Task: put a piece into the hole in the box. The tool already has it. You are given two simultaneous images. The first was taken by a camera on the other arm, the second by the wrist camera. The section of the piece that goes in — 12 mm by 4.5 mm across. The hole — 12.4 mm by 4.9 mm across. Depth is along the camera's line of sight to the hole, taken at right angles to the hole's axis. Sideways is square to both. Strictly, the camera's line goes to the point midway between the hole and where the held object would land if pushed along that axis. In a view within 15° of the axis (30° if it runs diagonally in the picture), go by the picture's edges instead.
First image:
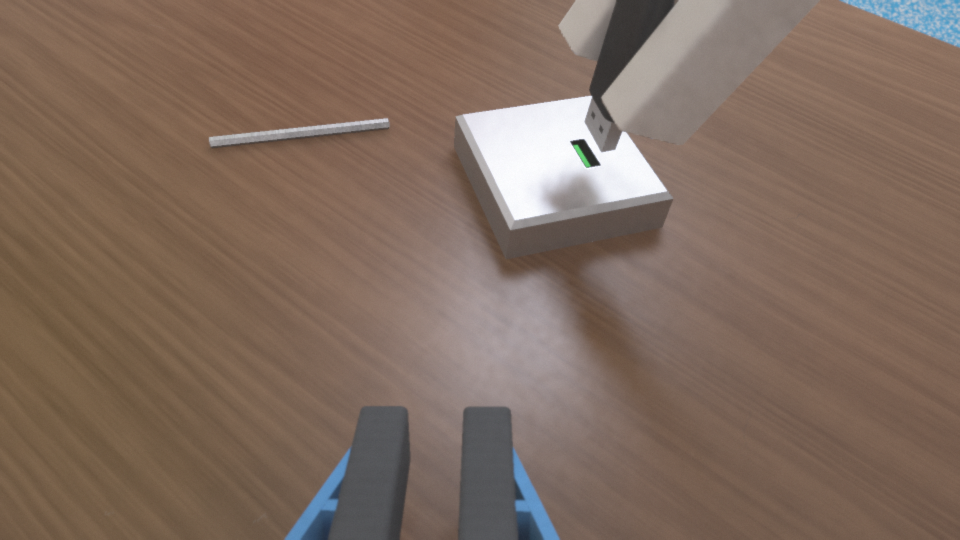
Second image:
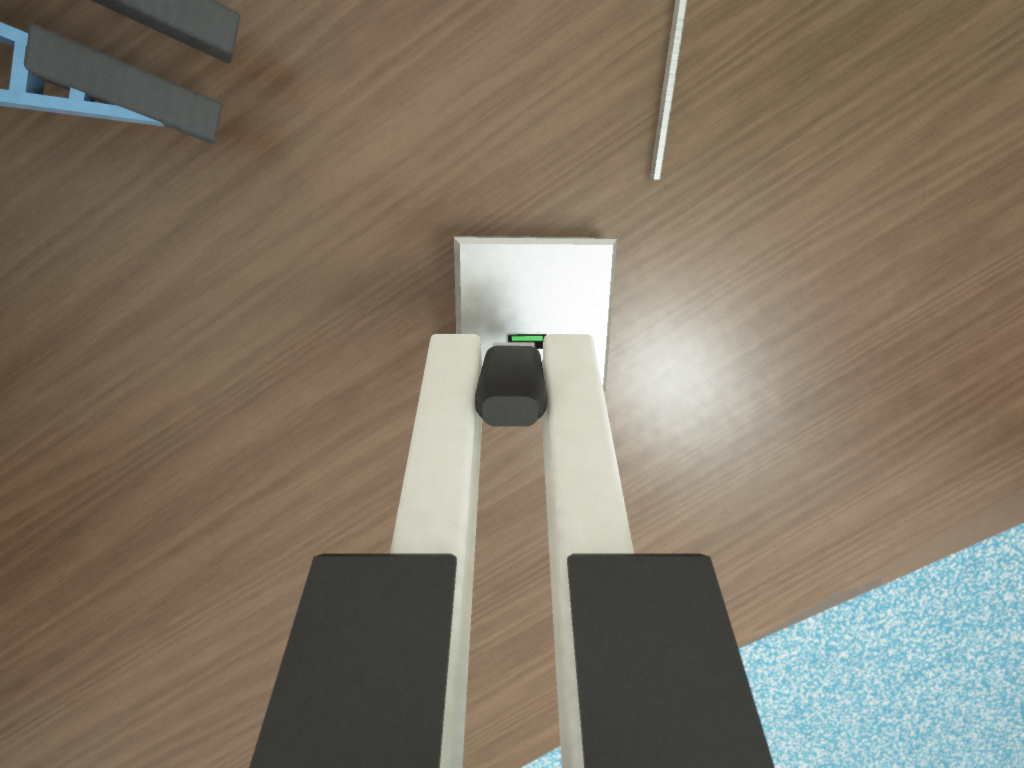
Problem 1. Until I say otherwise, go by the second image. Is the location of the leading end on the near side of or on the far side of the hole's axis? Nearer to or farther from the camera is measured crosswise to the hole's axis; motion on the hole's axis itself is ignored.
Near side
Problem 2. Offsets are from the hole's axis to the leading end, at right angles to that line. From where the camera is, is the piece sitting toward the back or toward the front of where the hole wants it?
front
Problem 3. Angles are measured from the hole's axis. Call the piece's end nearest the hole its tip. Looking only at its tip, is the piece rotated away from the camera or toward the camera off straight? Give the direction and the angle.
Away from the camera, 3°
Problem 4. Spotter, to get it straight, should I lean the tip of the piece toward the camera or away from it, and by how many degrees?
Toward the camera, 3°
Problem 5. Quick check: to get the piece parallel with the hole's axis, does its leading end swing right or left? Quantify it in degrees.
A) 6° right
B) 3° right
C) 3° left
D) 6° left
D
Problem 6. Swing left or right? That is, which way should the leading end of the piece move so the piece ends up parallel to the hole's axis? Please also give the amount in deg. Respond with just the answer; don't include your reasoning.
6° left
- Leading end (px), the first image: (599, 136)
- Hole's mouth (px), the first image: (585, 153)
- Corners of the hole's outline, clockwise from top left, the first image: (569, 141), (584, 138), (601, 165), (586, 168)
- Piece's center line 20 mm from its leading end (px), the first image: (619, 79)
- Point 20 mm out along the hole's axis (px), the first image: (598, 95)
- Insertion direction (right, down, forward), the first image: [-0.07, 0.65, 0.76]
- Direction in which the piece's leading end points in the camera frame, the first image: [-0.11, 0.55, 0.83]
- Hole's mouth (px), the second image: (527, 341)
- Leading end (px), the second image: (513, 349)
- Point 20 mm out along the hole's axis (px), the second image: (537, 358)
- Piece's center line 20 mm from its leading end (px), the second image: (512, 369)
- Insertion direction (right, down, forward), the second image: [-0.10, -0.32, 0.94]
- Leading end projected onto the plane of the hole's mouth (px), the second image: (510, 341)
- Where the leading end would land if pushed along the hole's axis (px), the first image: (592, 165)
